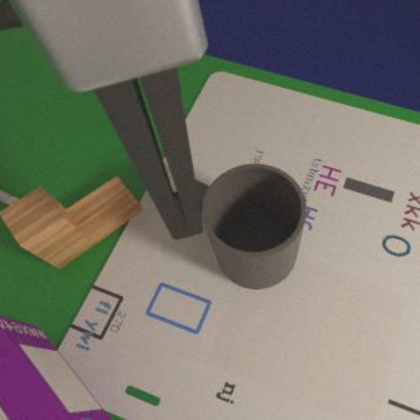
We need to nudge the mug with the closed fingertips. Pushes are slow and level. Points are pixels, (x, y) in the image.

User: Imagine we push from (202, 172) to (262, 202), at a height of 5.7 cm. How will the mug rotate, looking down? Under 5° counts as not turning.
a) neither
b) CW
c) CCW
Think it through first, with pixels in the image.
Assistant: In the image, it goes mostly right.
The center of mass is at (249, 231). Projected to the push's height, it's at (247, 219).
The push's line passes above the center of mass.
Pushing right, above the center of mass, turns it clockwise.
Answer: b
